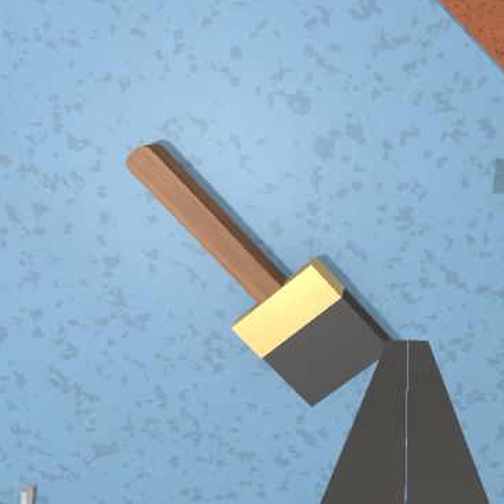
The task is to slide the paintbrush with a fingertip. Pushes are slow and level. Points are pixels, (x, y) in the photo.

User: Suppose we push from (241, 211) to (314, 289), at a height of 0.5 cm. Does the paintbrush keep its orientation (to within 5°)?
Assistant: No
